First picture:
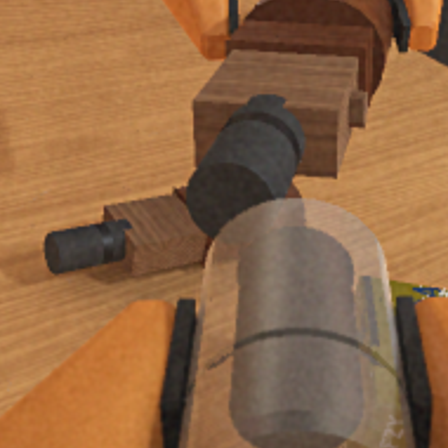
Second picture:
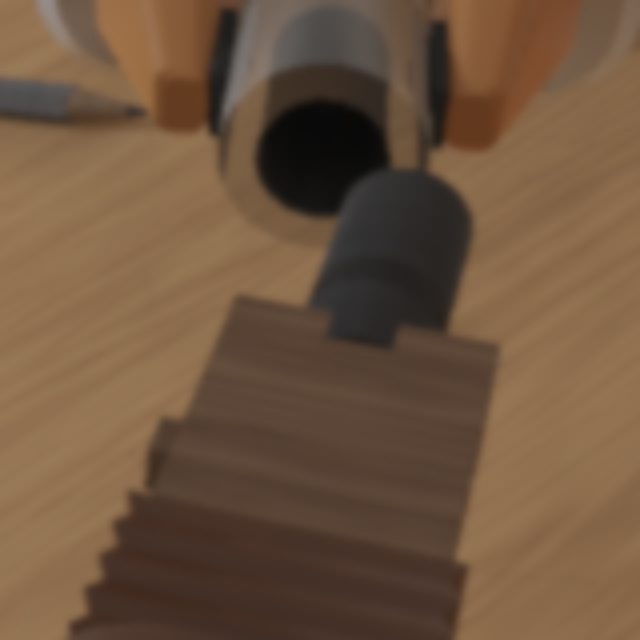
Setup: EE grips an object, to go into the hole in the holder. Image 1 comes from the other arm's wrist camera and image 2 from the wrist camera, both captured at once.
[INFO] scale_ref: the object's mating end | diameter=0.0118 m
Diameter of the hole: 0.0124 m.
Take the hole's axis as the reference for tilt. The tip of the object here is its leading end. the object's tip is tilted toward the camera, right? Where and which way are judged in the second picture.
yes
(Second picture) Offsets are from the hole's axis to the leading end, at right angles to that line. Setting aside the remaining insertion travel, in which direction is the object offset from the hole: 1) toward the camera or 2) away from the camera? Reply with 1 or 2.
1
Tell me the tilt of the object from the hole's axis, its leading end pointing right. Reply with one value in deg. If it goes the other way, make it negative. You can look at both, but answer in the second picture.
11
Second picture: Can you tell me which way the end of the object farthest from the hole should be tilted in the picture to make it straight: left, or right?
Right
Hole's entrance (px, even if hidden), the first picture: [295, 275]
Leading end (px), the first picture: [230, 204]
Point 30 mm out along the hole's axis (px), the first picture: [294, 145]
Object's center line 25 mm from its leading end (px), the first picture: [272, 125]
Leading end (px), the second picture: [408, 220]
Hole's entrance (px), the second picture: [322, 160]
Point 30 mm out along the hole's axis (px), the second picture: [308, 354]
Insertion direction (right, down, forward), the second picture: [0.10, -0.67, 0.74]
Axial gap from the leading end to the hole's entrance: 12 mm
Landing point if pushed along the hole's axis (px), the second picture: [408, 149]
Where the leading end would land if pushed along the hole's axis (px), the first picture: [223, 263]
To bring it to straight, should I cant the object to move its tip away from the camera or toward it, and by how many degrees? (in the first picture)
Tip away from the camera, 4°
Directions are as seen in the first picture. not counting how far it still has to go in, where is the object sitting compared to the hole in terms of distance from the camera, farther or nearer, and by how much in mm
nearer, 1 mm
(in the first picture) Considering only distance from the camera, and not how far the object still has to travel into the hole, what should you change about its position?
Move it farther from the camera
